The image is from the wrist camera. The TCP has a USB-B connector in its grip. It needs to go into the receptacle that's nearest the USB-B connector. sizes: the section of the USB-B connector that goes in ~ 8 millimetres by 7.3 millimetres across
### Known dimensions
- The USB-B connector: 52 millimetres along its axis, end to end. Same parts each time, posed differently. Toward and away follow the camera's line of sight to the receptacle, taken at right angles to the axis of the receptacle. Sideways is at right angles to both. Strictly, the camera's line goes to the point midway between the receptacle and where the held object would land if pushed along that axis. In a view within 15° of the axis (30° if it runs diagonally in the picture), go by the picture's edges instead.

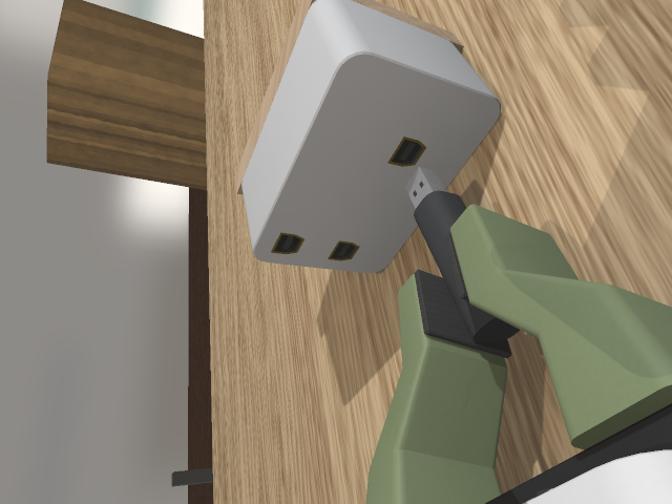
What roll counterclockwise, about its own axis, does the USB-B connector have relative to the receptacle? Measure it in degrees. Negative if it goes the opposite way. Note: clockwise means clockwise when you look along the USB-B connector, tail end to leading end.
0.0

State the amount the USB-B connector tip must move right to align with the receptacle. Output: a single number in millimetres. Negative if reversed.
0.0

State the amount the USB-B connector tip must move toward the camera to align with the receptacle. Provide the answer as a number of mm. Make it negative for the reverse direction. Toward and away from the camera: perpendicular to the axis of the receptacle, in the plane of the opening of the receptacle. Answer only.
0.0

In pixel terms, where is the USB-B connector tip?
[421, 178]

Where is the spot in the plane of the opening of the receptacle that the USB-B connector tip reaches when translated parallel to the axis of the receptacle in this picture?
[408, 153]

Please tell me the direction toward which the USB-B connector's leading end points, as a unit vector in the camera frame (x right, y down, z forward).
[-0.23, -0.75, 0.62]

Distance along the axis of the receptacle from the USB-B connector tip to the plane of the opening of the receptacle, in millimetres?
11.8 mm

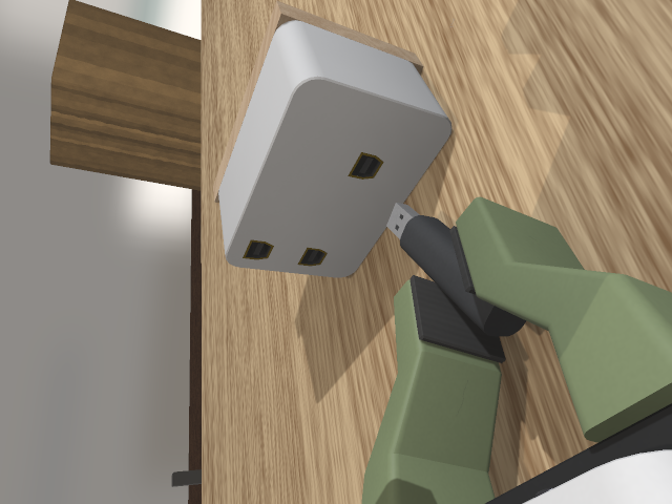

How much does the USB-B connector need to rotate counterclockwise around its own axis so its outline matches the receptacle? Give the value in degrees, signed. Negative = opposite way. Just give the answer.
0.0

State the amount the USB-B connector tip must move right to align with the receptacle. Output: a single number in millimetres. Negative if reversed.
-3.7

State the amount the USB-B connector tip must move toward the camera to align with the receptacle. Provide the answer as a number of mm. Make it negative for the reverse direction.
+3.9

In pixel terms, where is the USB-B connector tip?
[400, 215]

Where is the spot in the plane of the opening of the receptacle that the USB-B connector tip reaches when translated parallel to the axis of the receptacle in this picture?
[380, 170]

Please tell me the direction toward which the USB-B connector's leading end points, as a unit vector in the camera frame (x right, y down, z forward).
[-0.36, -0.49, 0.80]

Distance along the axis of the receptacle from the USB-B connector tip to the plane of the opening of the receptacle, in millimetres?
21.8 mm

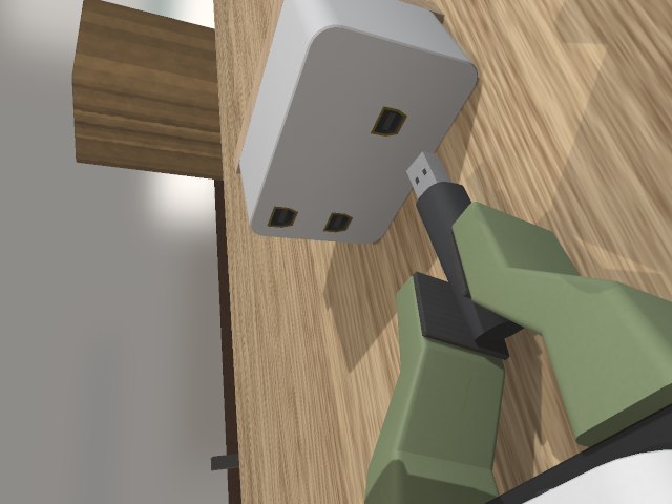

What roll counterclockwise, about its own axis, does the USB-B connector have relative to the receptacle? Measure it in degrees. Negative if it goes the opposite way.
-4.3

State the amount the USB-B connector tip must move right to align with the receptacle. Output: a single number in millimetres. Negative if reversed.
-3.5

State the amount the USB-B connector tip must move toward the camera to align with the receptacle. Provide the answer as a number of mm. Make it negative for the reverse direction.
-2.4

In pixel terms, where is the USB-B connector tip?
[423, 162]

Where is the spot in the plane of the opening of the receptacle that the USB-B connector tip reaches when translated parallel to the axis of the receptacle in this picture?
[396, 112]

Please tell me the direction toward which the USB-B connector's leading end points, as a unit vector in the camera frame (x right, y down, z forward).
[-0.25, -0.83, 0.49]

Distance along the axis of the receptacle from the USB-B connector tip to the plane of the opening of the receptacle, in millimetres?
24.8 mm

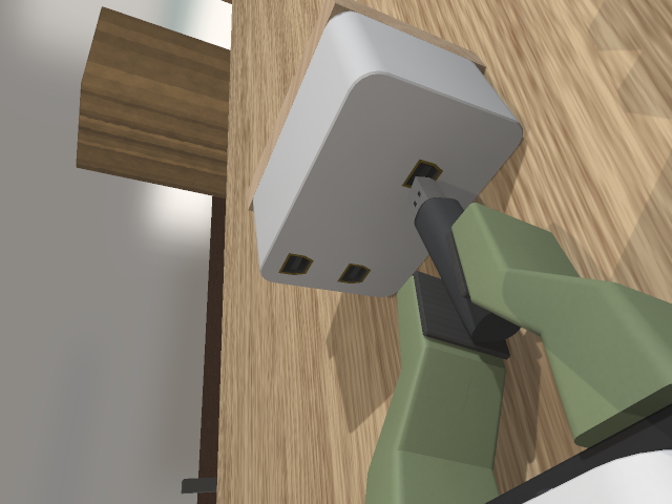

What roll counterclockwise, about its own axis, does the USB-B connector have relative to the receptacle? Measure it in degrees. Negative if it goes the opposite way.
+11.2

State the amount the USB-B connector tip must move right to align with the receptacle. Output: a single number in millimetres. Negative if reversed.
+1.8

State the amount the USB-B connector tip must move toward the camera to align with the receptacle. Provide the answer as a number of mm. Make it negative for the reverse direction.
+2.8

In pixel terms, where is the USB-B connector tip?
[421, 187]

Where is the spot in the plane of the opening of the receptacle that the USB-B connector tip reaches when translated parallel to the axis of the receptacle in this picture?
[420, 185]

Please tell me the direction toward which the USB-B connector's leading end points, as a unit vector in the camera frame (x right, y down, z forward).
[-0.21, -0.68, 0.70]

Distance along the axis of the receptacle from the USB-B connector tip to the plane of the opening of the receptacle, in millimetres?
1.2 mm
